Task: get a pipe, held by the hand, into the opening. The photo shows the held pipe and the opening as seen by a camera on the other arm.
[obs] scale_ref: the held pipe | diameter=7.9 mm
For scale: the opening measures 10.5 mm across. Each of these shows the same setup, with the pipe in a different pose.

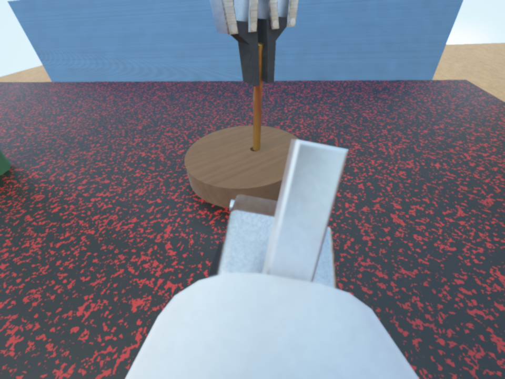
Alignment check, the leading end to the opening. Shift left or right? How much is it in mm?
Left, 1.7 mm

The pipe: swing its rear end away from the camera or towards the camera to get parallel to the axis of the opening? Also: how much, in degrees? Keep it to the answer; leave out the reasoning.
Away, 5°

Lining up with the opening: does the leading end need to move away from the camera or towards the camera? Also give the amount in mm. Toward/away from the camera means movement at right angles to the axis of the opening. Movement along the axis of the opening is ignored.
Away, 1.2 mm

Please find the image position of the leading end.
[256, 148]

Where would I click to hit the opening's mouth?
[255, 148]

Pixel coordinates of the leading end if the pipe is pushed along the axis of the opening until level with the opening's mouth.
[256, 149]

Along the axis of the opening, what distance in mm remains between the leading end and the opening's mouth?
0.8 mm

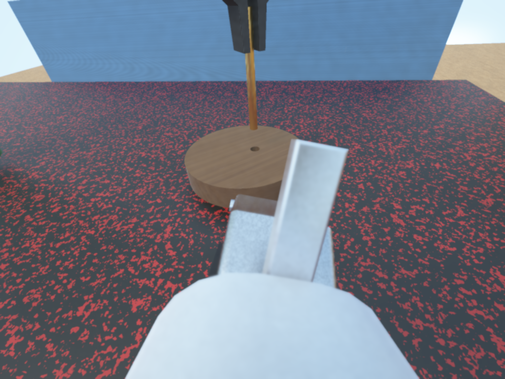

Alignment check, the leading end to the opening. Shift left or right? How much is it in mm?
Right, 0.1 mm

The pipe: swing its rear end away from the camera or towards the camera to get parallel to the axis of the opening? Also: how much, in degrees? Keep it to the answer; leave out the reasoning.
0°

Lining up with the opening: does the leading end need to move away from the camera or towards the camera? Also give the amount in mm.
0.0 mm

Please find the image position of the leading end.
[253, 128]

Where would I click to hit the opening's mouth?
[255, 148]

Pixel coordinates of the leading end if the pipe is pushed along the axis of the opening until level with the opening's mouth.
[254, 148]

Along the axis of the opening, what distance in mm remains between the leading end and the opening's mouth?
23.5 mm

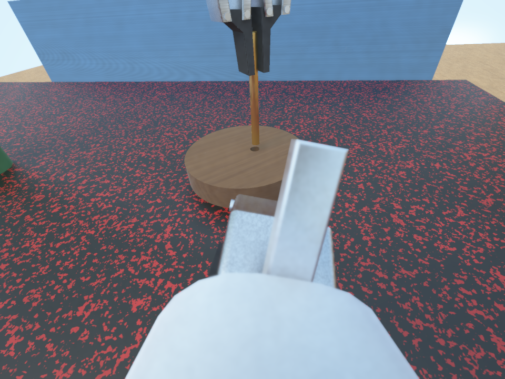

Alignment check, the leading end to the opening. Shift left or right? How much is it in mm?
Left, 1.1 mm

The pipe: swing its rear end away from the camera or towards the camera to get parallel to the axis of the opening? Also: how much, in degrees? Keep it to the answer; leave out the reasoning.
0°

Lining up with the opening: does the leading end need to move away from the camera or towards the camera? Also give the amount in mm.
Away, 2.2 mm

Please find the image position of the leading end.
[255, 143]

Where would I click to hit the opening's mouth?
[255, 148]

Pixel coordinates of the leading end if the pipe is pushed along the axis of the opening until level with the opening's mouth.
[256, 149]

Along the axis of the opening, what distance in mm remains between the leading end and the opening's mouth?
7.6 mm

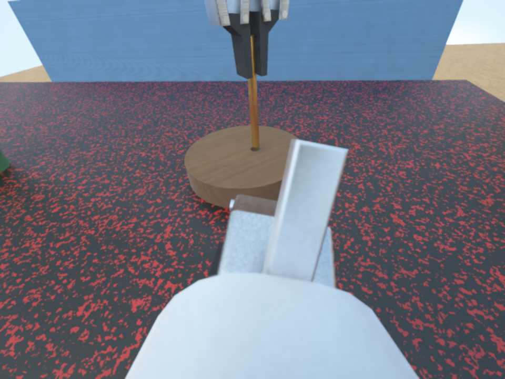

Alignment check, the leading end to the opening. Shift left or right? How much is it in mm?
Left, 1.1 mm

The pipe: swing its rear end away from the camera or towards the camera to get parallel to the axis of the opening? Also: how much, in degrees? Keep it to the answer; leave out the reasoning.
0°

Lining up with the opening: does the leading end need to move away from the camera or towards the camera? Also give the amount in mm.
Away, 2.3 mm

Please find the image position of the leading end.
[255, 145]

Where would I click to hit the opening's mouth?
[255, 148]

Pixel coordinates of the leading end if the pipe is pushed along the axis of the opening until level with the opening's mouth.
[256, 149]

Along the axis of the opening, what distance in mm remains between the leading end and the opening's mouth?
5.0 mm

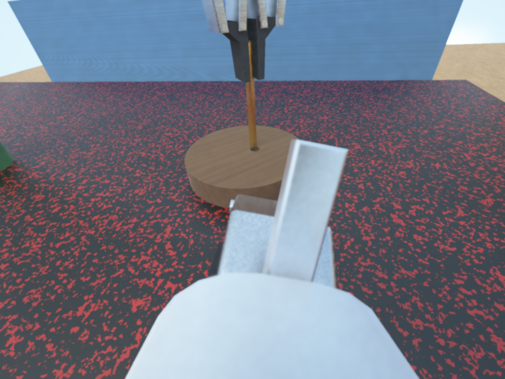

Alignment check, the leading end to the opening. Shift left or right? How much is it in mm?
Right, 1.6 mm

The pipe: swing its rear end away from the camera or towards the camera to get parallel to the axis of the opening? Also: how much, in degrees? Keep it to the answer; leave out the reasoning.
0°

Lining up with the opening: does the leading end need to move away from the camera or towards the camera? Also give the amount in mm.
Towards, 6.4 mm

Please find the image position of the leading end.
[253, 145]

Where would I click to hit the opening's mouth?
[255, 148]

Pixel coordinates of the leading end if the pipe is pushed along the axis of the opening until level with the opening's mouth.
[253, 146]

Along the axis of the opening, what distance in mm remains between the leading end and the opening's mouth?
0.2 mm

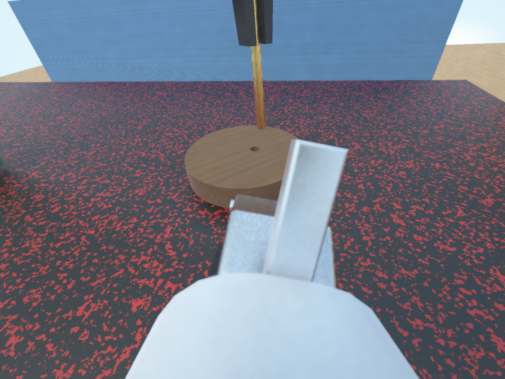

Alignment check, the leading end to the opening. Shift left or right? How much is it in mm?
Left, 7.2 mm

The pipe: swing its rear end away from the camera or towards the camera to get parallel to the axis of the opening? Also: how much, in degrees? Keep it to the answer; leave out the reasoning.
Towards, 3°

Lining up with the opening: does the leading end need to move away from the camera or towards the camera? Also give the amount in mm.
Away, 11.7 mm

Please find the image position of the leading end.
[261, 128]

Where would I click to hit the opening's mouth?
[255, 148]

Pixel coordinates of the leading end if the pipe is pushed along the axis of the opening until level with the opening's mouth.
[262, 154]

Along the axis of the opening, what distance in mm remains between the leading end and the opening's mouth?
28.7 mm

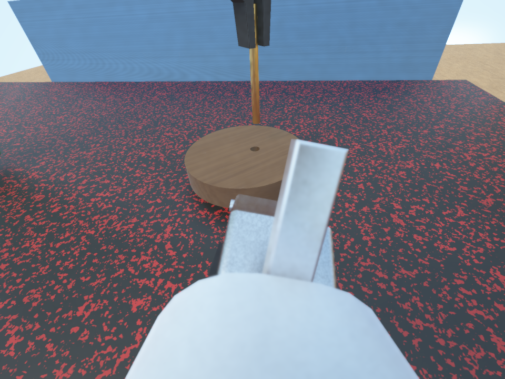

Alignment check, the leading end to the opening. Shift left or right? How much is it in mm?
Left, 2.9 mm

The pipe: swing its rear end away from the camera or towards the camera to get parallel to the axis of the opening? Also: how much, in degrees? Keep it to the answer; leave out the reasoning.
0°

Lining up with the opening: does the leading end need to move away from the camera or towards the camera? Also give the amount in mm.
Towards, 11.3 mm

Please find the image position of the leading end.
[256, 122]

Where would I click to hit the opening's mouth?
[255, 148]

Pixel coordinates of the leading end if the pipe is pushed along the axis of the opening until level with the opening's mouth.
[257, 143]

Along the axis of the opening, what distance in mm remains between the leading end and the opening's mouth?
24.8 mm

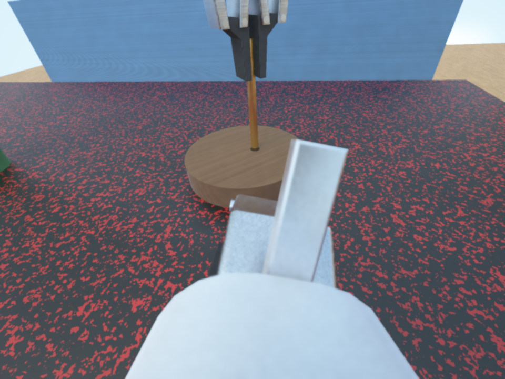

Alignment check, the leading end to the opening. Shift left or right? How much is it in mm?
0.0 mm

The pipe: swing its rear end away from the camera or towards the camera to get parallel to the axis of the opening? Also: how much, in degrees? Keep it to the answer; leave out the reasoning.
0°

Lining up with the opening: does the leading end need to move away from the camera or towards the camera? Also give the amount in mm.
0.0 mm

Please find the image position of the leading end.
[254, 146]

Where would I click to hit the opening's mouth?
[255, 148]

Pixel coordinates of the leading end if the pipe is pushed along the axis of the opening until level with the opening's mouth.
[255, 148]

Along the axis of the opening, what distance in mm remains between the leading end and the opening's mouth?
2.9 mm
